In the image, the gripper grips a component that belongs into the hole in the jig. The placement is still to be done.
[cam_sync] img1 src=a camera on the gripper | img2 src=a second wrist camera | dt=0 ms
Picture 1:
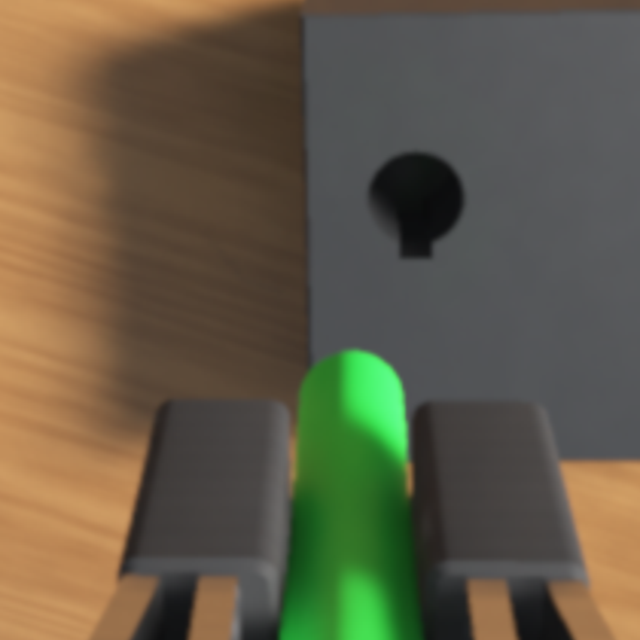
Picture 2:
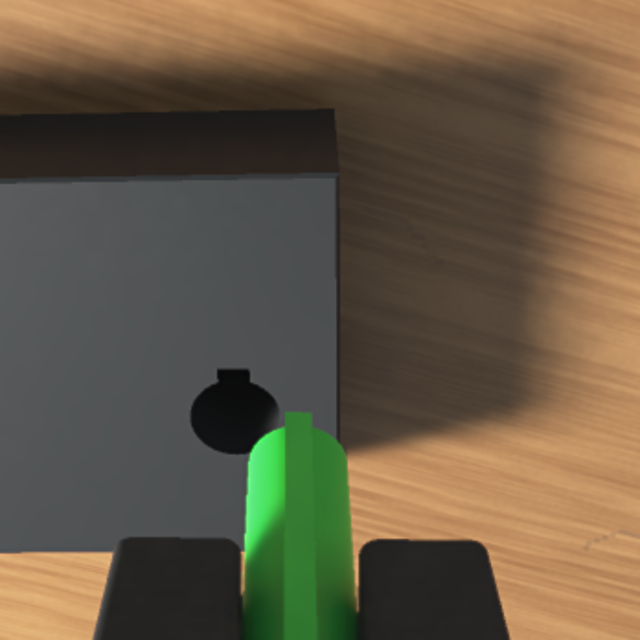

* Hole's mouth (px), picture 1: (415, 198)
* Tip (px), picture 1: (350, 399)
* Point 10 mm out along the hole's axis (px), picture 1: (421, 231)
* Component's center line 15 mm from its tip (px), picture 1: (350, 495)
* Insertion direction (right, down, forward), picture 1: [0.03, -0.16, 0.99]
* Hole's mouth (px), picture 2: (235, 417)
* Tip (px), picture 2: (298, 466)
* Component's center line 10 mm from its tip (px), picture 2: (299, 549)
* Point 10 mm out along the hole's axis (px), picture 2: (231, 480)
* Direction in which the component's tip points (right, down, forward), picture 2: [0.03, -0.43, 0.90]
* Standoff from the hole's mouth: 21.2 mm
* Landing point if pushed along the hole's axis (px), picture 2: (297, 330)
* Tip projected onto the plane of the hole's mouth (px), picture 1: (349, 303)
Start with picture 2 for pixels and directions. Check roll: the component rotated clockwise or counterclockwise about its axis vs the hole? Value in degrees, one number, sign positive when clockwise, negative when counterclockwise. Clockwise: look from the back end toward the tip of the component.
1
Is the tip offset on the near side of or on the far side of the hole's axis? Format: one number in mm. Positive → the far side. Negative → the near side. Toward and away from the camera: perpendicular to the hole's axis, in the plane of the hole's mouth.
-10.8
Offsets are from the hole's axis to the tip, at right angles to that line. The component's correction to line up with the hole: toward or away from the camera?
Away
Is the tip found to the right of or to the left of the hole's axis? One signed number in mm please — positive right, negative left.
5.9
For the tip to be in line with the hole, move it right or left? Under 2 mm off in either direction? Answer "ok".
Left
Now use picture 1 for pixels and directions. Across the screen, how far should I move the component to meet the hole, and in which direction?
7.2 mm to the right
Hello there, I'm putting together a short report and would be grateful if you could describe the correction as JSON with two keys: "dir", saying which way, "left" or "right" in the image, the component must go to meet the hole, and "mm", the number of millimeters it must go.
{"dir": "right", "mm": 7.2}
